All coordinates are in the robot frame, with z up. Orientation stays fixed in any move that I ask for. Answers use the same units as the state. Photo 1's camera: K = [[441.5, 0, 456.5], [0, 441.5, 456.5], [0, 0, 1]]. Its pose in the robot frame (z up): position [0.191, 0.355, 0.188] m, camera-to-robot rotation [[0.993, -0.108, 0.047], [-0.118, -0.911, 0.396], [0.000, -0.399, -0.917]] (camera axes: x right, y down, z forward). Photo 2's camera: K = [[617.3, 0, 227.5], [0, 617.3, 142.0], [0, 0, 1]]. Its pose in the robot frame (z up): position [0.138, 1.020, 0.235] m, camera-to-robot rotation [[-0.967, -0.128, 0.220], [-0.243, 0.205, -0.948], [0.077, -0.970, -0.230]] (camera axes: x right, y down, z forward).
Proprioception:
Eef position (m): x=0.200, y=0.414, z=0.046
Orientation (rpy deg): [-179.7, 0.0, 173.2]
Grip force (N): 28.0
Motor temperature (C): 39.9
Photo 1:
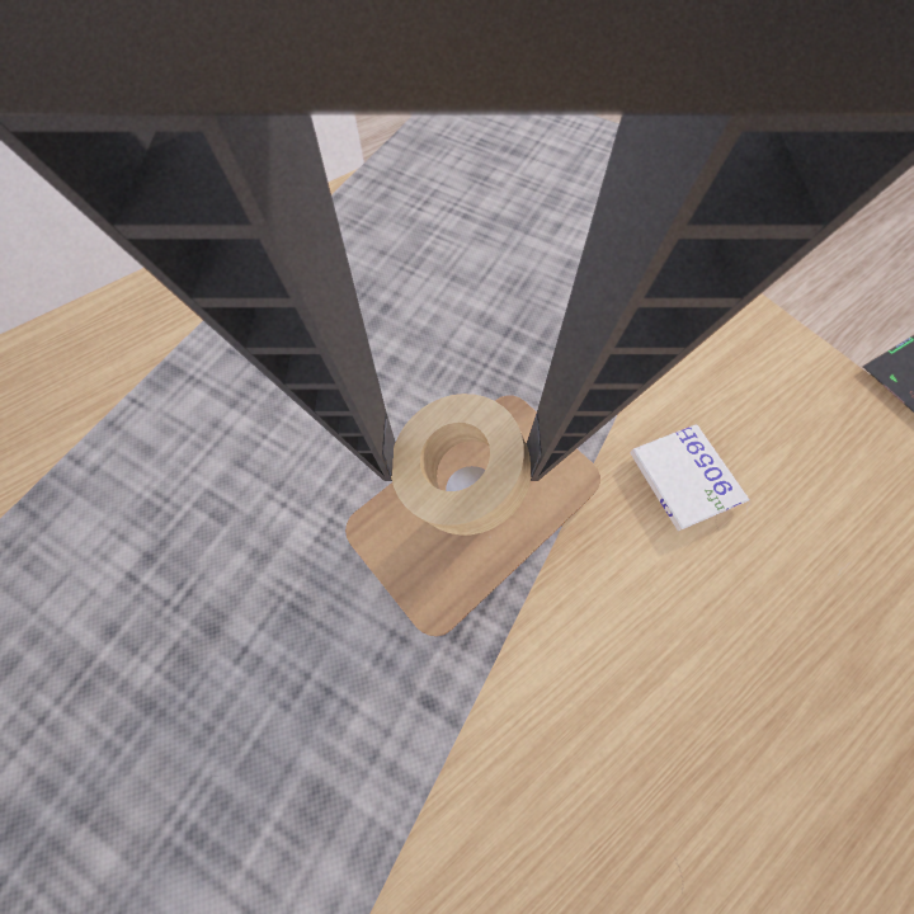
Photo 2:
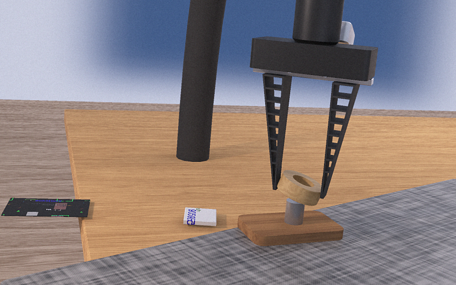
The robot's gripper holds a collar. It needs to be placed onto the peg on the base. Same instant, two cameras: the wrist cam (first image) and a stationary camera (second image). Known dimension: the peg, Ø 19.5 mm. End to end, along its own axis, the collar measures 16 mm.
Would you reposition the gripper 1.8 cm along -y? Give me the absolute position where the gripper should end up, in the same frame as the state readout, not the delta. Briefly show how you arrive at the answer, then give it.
Now at x=0.200, y=0.414, z=0.046
Move by x=0.000, y=-0.018, z=0.000
x: 0.200 + 0.000 = 0.200
y: 0.414 - 0.018 = 0.396
z: 0.046 + 0.000 = 0.046
So: x=0.200, y=0.396, z=0.046

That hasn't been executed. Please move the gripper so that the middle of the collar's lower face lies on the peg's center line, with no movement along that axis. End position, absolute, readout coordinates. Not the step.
x=0.201, y=0.410, z=0.046
